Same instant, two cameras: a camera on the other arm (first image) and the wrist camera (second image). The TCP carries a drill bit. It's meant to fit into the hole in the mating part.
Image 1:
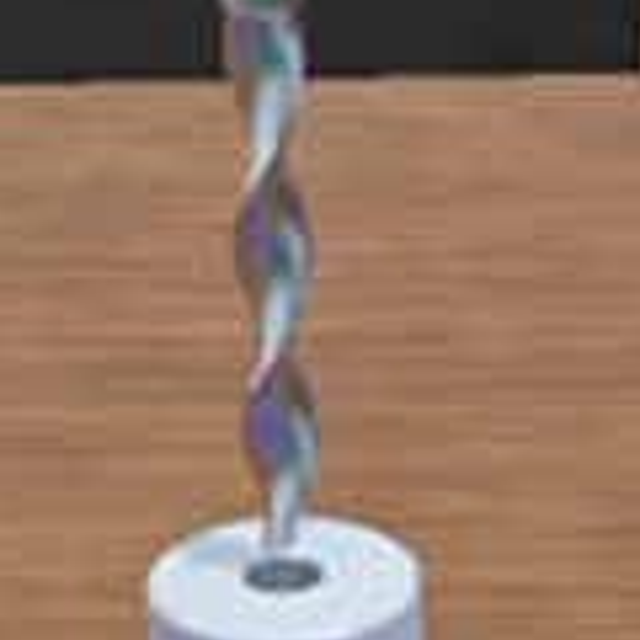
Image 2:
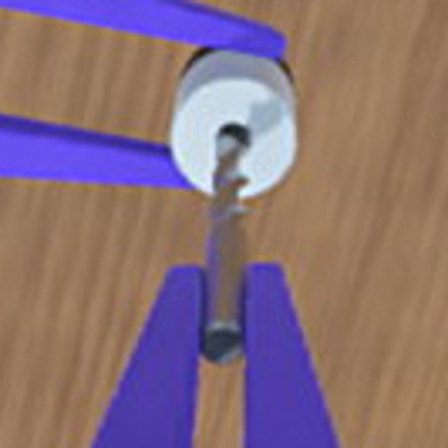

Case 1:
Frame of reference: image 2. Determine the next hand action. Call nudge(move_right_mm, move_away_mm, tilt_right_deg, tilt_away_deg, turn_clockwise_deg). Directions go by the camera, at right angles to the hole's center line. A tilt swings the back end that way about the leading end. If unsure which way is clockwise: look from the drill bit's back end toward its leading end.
nudge(0.1, 0.0, 0, 0, 0)
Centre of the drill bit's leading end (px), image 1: (281, 537)
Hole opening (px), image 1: (282, 574)
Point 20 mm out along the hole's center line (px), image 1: (271, 249)
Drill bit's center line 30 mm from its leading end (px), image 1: (263, 27)
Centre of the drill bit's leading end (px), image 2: (232, 146)
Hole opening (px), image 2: (233, 140)
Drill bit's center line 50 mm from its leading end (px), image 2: (224, 316)
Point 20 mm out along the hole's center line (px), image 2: (230, 195)
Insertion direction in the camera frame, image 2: [-0.01, -0.29, 0.96]
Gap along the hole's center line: 0.24 cm
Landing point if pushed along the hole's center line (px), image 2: (233, 140)
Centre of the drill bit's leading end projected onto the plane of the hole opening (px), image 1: (283, 574)
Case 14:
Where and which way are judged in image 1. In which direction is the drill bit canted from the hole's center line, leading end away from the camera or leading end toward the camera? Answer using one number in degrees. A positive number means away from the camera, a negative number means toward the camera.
0
